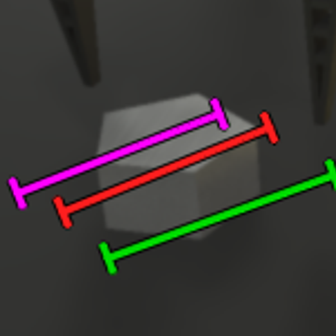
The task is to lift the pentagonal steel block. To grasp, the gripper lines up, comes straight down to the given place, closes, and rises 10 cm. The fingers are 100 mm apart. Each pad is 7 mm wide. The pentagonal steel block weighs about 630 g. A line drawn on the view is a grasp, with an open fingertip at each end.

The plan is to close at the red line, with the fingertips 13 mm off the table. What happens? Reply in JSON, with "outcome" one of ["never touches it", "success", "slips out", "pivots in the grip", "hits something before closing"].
{"outcome": "success"}
